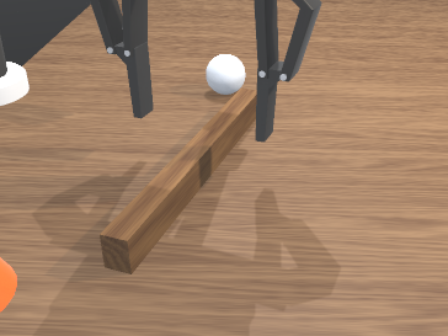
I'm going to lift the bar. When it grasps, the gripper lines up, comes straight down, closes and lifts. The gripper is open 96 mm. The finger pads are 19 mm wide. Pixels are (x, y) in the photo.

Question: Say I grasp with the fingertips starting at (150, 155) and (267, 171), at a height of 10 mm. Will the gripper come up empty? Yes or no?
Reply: No
